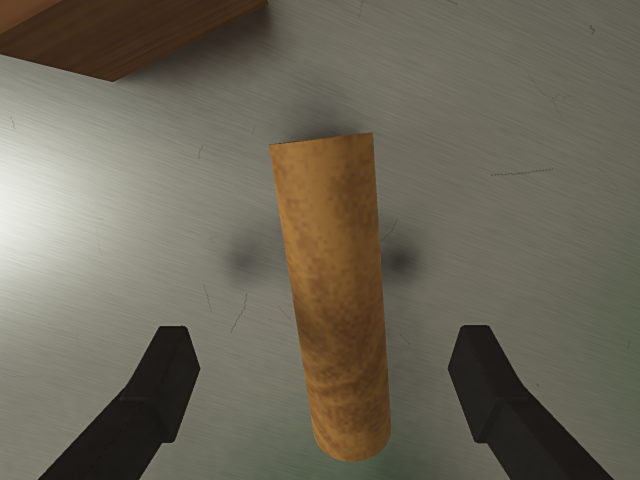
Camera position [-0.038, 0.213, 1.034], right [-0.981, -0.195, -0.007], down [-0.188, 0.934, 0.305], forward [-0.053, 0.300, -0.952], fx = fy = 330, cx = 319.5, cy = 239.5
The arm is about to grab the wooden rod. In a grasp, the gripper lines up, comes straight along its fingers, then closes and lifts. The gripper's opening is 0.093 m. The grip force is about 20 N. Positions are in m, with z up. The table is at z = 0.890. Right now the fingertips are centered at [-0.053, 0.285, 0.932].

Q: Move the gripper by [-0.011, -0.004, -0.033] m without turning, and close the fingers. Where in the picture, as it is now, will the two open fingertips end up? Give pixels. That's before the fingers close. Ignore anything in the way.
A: [246, 301] and [452, 300]

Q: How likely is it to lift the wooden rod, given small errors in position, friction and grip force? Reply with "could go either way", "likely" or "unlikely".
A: likely

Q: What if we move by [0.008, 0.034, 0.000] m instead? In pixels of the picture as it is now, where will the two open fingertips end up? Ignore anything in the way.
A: [166, 417] and [405, 417]

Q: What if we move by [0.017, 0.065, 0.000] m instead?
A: [140, 472] and [363, 472]

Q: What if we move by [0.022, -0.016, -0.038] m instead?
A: [179, 259] and [385, 258]

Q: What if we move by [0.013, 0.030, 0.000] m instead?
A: [155, 407] and [396, 407]

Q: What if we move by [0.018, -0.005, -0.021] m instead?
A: [169, 300] and [394, 300]

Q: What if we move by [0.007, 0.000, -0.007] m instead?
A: [183, 334] and [428, 334]

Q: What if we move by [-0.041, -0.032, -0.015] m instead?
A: [323, 272] and [569, 271]
